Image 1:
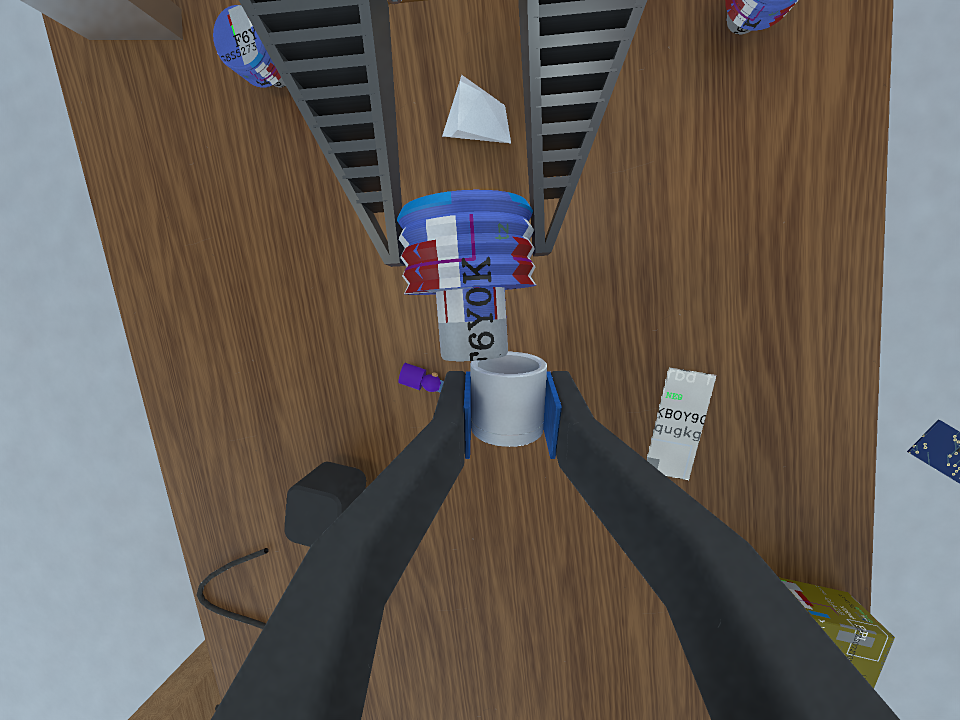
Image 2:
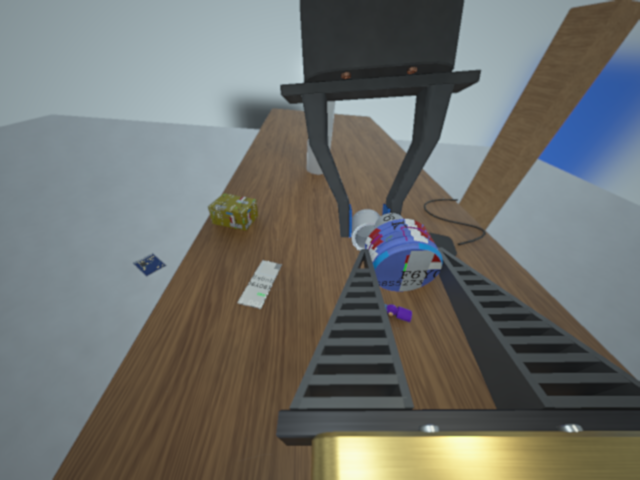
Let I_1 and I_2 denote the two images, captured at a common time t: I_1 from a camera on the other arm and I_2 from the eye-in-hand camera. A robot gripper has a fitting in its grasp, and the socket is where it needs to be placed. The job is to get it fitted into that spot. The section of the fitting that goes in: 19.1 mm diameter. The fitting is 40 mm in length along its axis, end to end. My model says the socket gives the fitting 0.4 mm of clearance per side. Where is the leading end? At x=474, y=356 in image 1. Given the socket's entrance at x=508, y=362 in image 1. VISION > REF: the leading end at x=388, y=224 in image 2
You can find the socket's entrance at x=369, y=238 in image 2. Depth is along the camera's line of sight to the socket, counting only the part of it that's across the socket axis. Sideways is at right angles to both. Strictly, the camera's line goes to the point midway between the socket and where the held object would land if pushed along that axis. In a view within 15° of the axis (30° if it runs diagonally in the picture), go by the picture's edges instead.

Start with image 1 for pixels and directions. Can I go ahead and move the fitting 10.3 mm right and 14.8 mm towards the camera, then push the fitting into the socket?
No. That move goes the wrong way. Tilt the fitting's back end 4 degrees right and 10 degrees towards the camera, pivoting on its leading end. Shift the fitting 10.3 mm right and 14.8 mm away from the camera. Then push it straight in.
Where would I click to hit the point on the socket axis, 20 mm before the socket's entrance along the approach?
x=510, y=301
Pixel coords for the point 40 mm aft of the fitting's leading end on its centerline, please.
x=464, y=209
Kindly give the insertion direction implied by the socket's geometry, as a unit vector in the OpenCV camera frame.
[0.00, 0.95, 0.32]
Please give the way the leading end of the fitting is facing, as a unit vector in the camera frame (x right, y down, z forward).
[0.07, 0.99, 0.14]
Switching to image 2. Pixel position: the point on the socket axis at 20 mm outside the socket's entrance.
x=372, y=254
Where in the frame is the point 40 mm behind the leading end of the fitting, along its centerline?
x=406, y=272
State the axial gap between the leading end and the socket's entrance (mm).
6.8 mm
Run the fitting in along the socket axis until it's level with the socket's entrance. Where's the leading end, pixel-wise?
x=386, y=220
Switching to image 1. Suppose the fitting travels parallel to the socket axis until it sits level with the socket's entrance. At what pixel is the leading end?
x=474, y=378
